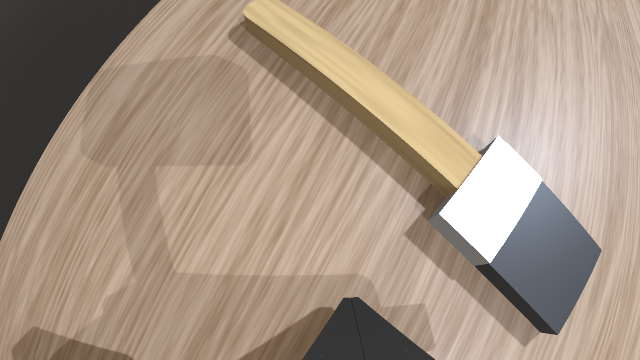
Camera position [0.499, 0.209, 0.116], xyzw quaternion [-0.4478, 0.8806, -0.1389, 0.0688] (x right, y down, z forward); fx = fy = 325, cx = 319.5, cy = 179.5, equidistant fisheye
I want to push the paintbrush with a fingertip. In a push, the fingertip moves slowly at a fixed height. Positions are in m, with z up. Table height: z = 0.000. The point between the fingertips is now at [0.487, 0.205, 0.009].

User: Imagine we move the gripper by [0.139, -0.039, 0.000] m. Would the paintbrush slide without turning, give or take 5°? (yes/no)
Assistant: yes
